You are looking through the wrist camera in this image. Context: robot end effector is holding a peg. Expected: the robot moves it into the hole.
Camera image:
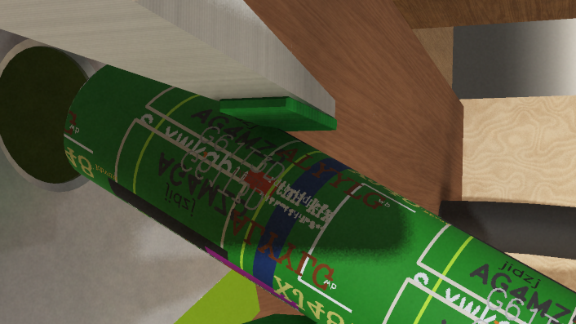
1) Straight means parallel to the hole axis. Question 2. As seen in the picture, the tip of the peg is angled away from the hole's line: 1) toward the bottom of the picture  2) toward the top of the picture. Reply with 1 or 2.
2
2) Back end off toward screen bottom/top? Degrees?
Toward screen bottom, 27°
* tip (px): (115, 114)
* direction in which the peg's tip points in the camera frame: [-0.85, -0.48, 0.23]
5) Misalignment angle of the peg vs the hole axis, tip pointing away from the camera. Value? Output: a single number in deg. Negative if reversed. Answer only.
6
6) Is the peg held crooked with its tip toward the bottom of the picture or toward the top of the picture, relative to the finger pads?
up
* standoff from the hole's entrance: 14.6 mm
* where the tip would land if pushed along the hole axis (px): (63, 116)
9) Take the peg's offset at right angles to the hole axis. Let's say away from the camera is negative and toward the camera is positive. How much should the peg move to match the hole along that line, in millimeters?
+1.8 mm
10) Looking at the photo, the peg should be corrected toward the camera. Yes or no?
Yes
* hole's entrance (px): (57, 115)
